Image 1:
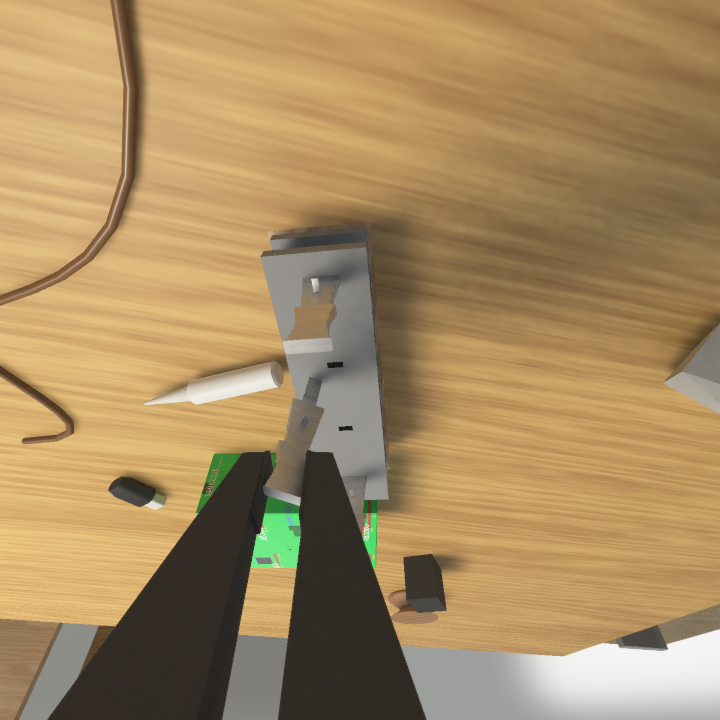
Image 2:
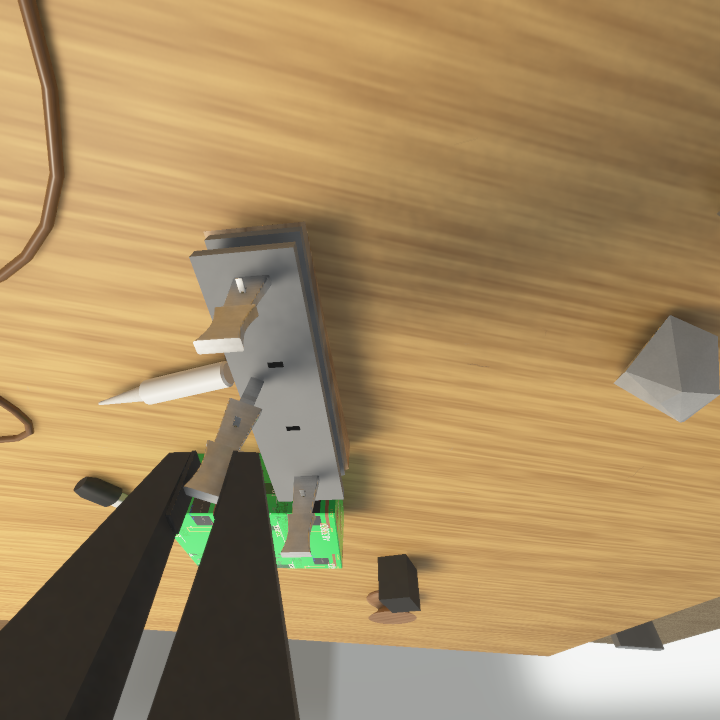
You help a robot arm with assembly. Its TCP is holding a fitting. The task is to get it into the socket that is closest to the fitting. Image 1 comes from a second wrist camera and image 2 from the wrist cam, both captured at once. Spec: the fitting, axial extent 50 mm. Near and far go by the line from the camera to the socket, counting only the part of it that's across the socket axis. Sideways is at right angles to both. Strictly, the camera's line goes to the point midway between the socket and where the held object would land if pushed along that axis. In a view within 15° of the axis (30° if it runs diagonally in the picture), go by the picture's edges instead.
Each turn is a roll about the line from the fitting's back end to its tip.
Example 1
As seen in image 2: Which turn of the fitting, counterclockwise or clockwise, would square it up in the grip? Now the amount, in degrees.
21 degrees counterclockwise

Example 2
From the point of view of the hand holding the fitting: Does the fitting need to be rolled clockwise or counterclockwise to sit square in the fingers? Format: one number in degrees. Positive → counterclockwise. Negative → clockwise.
+21

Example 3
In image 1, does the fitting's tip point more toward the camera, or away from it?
Away

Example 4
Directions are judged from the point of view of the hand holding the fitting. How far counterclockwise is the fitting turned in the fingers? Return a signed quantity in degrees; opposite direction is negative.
-21

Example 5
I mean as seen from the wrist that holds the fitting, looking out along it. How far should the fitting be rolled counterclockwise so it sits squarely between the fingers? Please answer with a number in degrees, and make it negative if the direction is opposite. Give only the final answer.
+21
